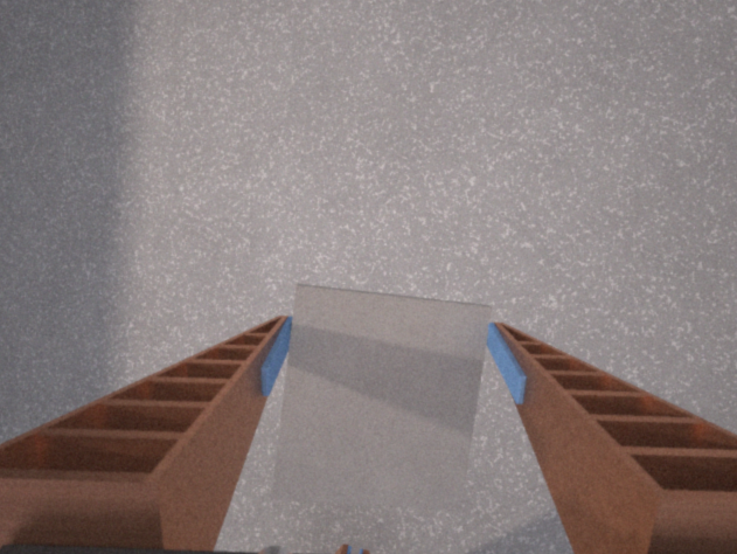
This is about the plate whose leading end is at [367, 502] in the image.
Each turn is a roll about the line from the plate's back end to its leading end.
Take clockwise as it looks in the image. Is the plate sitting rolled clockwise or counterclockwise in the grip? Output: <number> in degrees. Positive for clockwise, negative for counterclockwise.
-5
